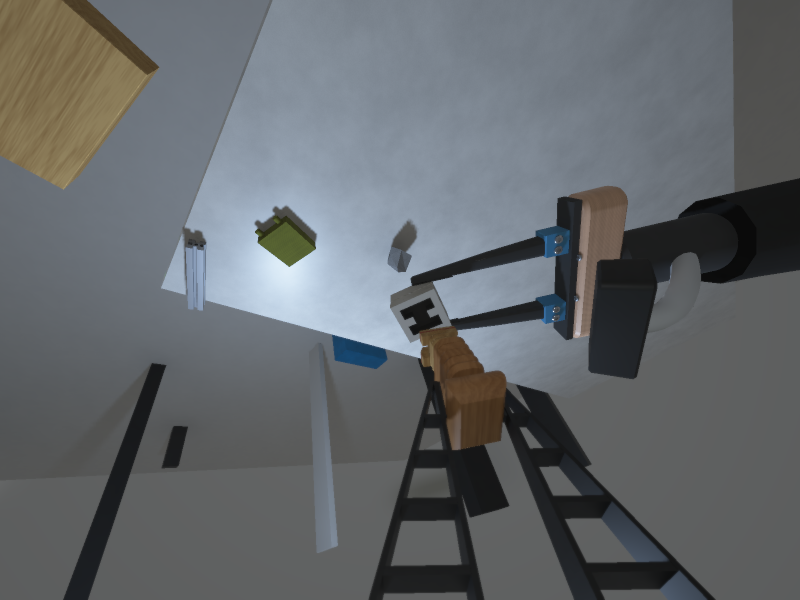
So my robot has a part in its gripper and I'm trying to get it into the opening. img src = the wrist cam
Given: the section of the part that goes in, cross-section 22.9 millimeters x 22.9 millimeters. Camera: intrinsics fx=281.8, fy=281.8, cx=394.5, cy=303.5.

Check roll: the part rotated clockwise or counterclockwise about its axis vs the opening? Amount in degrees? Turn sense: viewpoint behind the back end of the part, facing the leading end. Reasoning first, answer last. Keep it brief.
Across its leading end, its midline runs from [421, 342] to [448, 338]
Matched to the opening, that would run from [423, 346] to [447, 334]
So it's rolled about 22° clockwise
Final answer: Clockwise, 22°

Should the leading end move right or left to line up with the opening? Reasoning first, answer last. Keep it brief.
Leading end at [435, 340], opening at [421, 317]
Gap along the axis ≈ 31.3 mm
Pushed straight in, it lands at [429, 316]
Its miss has a component of 8.2 px right
Scale that way ≈ 1.3 px/mm
Offset = 8.2 / 1.3 = 6.3 mm
Final answer: Left

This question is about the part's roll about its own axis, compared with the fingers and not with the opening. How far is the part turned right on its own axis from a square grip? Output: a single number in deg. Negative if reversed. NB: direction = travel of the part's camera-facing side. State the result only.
-4

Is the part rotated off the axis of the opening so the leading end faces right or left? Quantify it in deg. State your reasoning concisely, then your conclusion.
Leading end at [435, 340]
50 mm back along its center line: [462, 390]
If it were straight, that would be at [448, 396]
The difference has a component of 15.4 px right
At about 1.96 px/mm, that's 15.4 / 1.96 = 7.9 mm
Its back end leans asin(7.9 / 50) = 9° that way, so its leading end points left
Final answer: Left, 9°

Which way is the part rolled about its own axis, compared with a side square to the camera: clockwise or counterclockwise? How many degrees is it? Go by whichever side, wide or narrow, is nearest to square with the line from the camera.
Clockwise, 23°

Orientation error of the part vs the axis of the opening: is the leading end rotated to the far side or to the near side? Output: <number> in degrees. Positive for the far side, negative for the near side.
2
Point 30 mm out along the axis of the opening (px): [425, 339]
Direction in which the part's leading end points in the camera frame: [-0.15, -0.40, 0.91]
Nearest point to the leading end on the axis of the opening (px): [425, 340]
